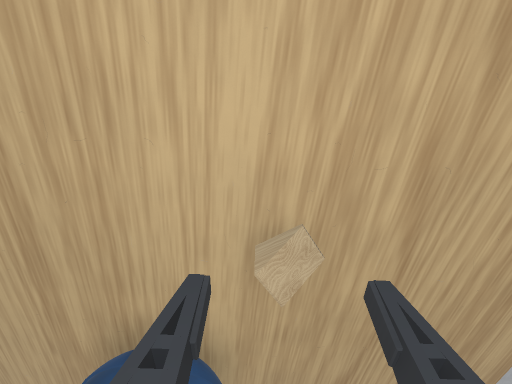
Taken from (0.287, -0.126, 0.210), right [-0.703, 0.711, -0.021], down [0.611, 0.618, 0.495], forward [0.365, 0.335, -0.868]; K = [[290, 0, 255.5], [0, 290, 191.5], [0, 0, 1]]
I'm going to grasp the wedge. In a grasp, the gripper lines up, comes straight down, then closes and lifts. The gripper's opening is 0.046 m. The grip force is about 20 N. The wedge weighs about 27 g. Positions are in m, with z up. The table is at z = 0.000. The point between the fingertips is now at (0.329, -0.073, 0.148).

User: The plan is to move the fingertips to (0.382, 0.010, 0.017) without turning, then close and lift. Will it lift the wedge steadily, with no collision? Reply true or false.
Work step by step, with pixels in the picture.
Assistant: Open fingertips: (269, 245) and (323, 247)
Their height above the table: 0.017 m
Way in: clear.
The fingers overlap it by 0.005 m from their tips.
They only catch its edge, so the first finger pushes it aside.
Answer: false
